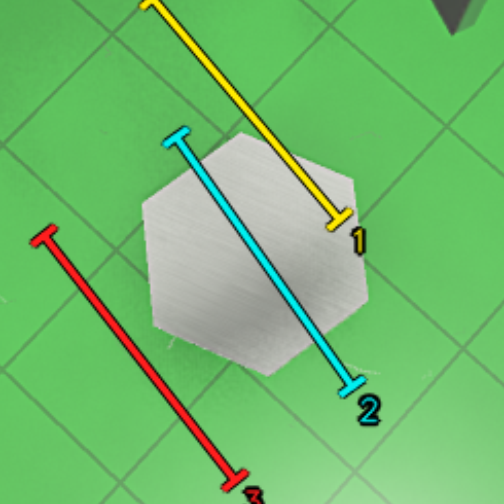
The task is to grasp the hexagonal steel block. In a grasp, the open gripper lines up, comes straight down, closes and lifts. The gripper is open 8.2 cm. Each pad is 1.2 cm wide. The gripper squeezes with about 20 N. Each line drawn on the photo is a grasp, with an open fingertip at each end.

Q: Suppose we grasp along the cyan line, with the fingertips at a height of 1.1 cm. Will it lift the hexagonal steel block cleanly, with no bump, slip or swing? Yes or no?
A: Yes
